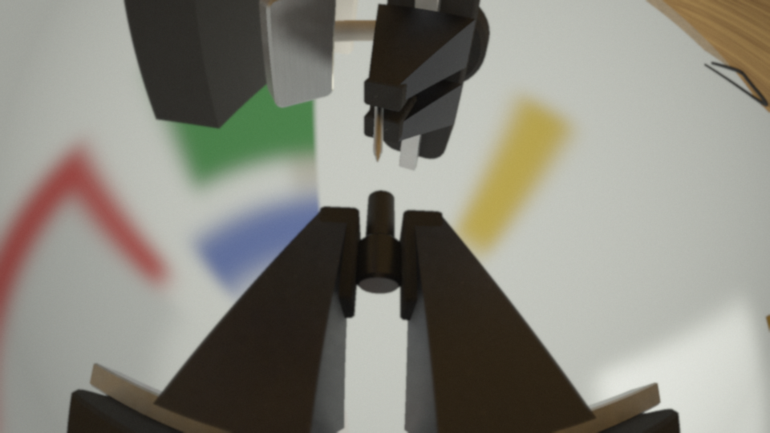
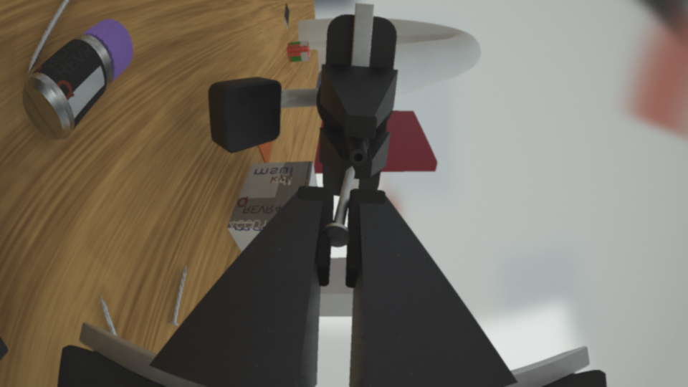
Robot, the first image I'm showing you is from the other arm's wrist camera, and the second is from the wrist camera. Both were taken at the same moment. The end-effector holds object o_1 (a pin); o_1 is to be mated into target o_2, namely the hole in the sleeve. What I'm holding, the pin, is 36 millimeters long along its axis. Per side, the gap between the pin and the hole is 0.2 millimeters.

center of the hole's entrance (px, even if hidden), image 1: [381, 199]
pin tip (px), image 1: [377, 162]
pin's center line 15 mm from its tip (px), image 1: [378, 126]
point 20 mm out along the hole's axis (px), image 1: [383, 149]
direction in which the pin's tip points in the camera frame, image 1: [0.01, 0.84, -0.54]
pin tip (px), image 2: [351, 166]
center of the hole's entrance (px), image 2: [358, 157]
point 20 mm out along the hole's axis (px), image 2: [360, 184]
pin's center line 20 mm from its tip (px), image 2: [344, 198]
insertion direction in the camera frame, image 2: [0.00, -0.53, 0.85]
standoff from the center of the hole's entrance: 11.2 mm
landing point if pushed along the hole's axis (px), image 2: [351, 153]
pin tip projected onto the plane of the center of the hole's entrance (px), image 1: [375, 191]
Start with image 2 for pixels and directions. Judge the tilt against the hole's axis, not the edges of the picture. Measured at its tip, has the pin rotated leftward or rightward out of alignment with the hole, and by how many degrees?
Rightward, 6°
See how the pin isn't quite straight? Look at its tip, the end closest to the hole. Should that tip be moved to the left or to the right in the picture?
Left
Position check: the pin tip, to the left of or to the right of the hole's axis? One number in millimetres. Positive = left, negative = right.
2.5
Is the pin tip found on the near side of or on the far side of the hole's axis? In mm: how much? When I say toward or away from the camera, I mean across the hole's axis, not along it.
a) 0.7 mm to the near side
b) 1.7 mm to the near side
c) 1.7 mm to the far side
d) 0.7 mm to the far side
b
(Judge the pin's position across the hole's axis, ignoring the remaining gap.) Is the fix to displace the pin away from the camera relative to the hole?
Yes
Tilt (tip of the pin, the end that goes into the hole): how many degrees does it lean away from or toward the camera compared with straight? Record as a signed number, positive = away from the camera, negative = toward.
2°
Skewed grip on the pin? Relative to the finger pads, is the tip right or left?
right
